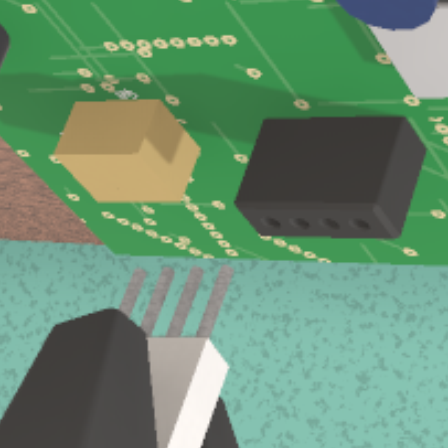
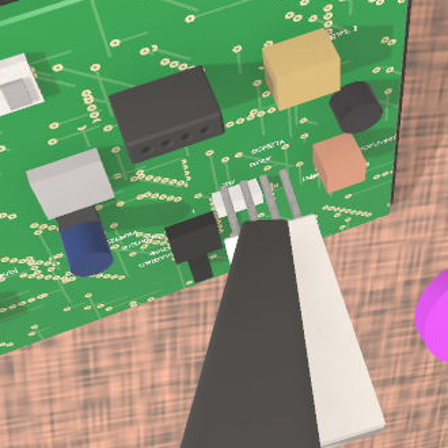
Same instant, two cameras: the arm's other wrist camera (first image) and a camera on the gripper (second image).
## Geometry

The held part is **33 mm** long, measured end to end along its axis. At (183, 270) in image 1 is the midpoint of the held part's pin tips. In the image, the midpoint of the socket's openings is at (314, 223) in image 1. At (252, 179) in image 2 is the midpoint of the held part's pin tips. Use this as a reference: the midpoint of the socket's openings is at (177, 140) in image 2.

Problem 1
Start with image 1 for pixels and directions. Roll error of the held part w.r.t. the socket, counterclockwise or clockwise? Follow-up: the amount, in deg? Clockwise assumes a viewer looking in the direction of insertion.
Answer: 0°
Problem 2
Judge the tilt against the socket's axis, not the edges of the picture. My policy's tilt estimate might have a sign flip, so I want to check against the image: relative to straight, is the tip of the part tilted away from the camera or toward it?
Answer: The tip is tilted away from the camera.
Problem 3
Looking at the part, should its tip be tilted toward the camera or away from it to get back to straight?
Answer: toward
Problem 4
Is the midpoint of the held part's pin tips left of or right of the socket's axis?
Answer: Left
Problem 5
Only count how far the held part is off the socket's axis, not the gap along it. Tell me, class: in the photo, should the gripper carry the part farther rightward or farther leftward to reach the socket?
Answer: It should carry it farther rightward.
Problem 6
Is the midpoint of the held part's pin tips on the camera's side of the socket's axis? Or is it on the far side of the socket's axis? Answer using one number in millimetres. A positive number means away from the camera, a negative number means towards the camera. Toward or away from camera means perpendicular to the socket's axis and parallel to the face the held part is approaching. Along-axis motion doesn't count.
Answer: 1.2
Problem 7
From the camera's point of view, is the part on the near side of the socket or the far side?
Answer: The far side.
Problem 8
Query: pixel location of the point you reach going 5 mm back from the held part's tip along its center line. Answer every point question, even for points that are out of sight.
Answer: (162, 325)
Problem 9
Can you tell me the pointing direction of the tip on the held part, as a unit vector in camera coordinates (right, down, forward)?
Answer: [0.32, -0.78, 0.54]
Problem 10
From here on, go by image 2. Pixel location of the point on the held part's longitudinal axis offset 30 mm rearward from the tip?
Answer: (327, 413)
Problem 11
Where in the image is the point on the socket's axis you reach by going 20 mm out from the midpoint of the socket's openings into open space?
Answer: (230, 277)
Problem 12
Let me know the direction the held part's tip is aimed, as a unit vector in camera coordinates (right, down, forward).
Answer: [-0.28, -0.87, 0.41]
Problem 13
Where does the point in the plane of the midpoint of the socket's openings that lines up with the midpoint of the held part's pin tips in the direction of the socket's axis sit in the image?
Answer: (235, 138)
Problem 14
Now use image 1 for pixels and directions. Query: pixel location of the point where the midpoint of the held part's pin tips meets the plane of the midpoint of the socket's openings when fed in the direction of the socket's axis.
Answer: (210, 195)
